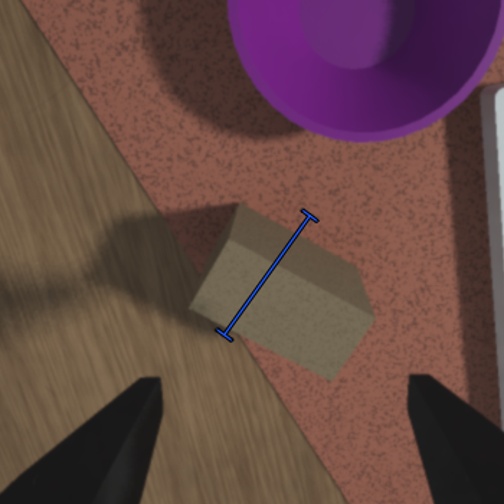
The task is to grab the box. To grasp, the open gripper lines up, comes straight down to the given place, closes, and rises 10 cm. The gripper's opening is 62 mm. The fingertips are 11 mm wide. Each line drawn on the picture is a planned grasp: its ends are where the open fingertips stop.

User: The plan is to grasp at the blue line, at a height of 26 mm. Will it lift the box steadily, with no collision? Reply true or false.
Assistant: true
